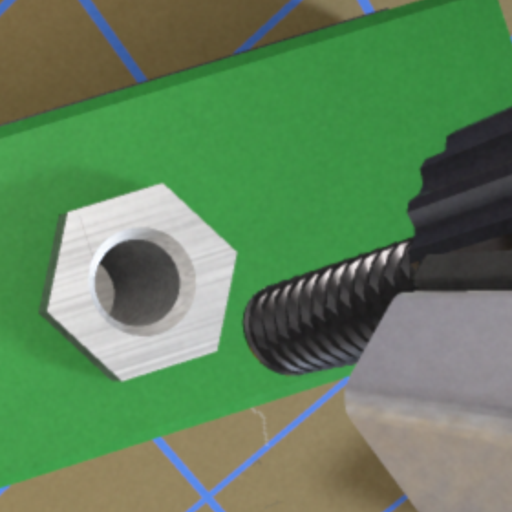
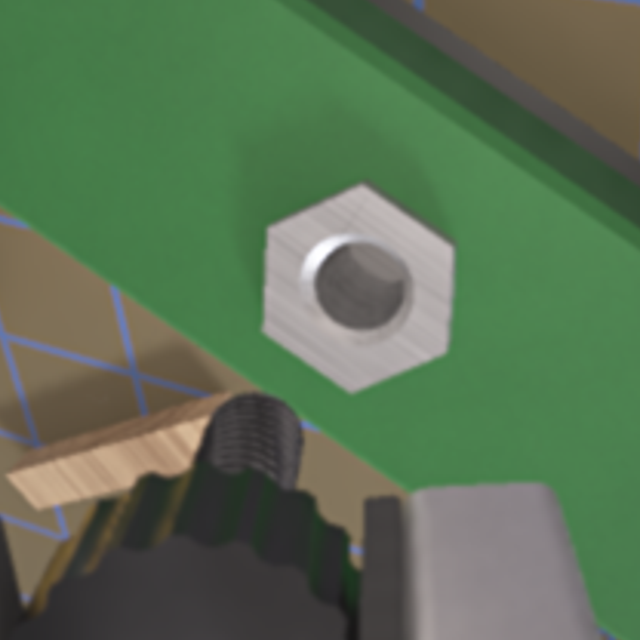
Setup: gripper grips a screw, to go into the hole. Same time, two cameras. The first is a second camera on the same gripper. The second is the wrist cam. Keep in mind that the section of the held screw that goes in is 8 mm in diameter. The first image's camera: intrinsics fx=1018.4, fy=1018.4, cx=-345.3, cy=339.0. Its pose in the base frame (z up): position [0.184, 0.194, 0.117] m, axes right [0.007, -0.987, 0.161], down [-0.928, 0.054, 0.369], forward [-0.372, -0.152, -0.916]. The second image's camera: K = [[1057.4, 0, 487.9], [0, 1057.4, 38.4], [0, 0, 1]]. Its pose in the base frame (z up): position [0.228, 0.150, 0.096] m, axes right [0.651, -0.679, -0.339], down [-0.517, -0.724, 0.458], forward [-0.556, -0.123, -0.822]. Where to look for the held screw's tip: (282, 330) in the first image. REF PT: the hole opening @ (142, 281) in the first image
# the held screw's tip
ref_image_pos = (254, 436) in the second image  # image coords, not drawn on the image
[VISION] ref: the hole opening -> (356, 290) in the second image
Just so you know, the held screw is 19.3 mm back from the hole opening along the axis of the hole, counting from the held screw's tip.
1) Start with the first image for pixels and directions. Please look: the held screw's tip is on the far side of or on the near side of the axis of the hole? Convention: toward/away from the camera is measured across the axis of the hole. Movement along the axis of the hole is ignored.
Far side
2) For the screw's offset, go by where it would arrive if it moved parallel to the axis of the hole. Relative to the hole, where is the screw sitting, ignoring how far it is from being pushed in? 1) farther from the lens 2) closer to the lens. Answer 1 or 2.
1
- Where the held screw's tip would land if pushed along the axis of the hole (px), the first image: (158, 339)
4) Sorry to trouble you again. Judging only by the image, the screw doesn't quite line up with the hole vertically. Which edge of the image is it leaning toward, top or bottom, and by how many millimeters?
Bottom, 6.1 mm
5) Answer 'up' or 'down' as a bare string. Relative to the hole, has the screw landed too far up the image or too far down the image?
down
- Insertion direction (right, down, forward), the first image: [-0.04, 0.04, 1.00]
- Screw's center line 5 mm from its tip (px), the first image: (330, 317)
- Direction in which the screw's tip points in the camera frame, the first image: [-0.16, 0.20, 0.97]
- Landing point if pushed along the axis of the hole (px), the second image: (320, 338)
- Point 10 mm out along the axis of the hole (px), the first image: (198, 271)
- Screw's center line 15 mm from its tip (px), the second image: (224, 549)
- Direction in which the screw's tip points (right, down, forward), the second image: [-0.09, -0.12, 0.99]
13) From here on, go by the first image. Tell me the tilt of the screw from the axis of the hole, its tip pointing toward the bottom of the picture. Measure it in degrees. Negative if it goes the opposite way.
8
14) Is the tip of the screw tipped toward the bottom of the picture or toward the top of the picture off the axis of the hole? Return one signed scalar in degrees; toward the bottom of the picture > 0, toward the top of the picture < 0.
8
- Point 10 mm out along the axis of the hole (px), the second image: (329, 331)
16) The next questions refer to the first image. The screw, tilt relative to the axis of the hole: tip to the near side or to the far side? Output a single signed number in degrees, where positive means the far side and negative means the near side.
-8
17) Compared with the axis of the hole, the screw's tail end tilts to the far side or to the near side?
Far side
